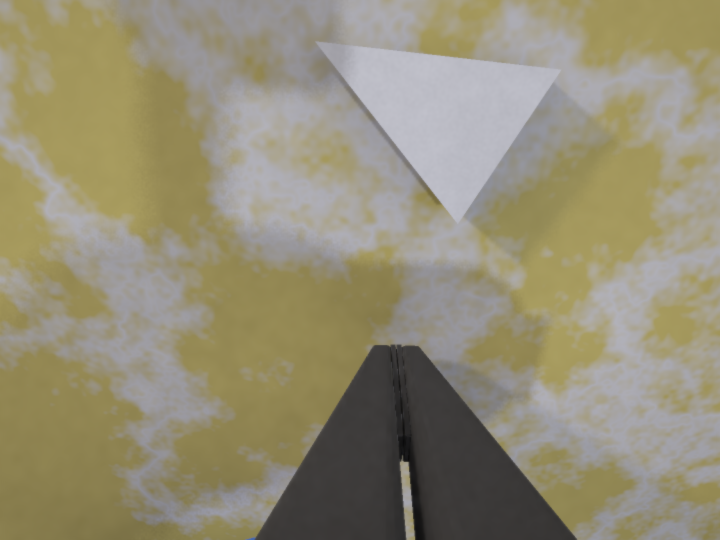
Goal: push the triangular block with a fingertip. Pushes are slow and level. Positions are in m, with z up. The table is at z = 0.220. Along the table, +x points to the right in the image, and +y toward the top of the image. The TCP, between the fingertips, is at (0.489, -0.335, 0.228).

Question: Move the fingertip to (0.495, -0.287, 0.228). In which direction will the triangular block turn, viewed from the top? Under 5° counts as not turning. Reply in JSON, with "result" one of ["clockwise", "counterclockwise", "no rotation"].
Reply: {"result": "counterclockwise"}
